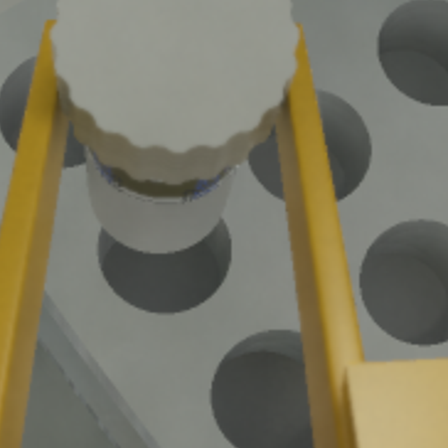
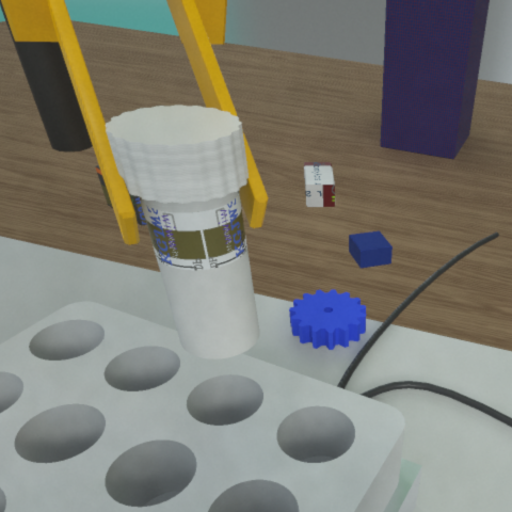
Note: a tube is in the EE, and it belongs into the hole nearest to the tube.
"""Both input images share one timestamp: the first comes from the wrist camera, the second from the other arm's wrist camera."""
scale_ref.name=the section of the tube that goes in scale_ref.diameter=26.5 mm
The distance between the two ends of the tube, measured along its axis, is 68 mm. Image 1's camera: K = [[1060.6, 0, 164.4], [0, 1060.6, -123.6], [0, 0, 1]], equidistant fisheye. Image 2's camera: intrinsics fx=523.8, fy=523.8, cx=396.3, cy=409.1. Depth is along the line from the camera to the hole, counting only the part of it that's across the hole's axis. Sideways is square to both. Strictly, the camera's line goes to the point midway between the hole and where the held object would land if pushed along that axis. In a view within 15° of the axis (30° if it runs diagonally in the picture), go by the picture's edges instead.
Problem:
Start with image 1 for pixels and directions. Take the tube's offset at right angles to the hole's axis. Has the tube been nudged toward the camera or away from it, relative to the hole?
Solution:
Away from it
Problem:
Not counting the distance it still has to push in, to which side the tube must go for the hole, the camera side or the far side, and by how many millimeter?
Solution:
To the camera side, 3.6 mm.
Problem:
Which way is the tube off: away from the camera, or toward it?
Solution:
away
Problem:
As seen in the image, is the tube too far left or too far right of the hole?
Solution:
Too far left
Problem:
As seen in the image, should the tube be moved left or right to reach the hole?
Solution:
Right
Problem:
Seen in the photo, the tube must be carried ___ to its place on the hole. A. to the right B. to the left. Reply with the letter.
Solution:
A
